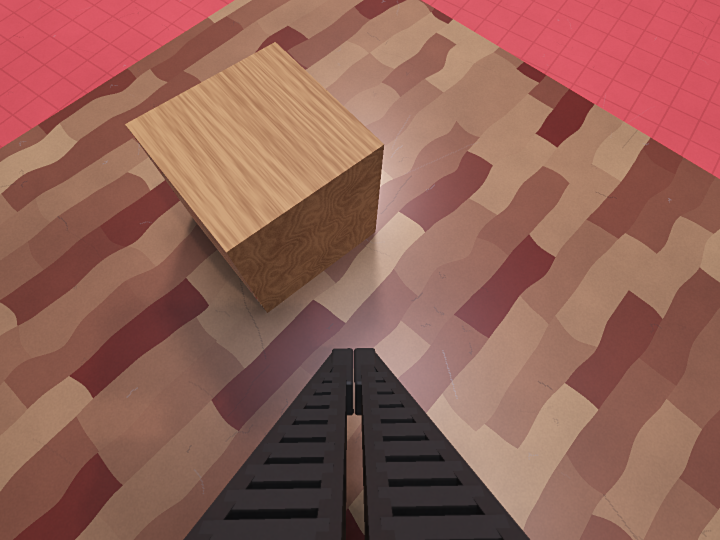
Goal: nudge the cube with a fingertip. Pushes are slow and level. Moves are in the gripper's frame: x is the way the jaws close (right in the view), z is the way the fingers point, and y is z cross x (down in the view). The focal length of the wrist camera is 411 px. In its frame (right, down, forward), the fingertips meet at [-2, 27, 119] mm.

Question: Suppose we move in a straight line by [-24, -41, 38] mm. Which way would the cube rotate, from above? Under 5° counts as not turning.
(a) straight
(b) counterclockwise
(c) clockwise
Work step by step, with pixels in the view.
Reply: The push goes from [353, 362] to [280, 199].
In the view, it goes mostly up.
The center of mass is at [271, 187]. Projected to the push's height, it's at [262, 160].
The push's line passes through the center of mass.
Pushing up, through the center of mass, slides it with almost no turn.
Answer: a

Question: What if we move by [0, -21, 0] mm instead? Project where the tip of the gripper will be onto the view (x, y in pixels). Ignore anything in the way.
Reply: [353, 295]

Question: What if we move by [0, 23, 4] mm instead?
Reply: [354, 418]

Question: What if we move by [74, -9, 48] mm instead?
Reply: [540, 273]

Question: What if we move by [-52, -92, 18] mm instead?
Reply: [141, 7]

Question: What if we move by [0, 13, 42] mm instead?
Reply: [353, 330]

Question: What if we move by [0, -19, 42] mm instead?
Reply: [352, 254]

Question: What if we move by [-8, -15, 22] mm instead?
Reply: [330, 285]
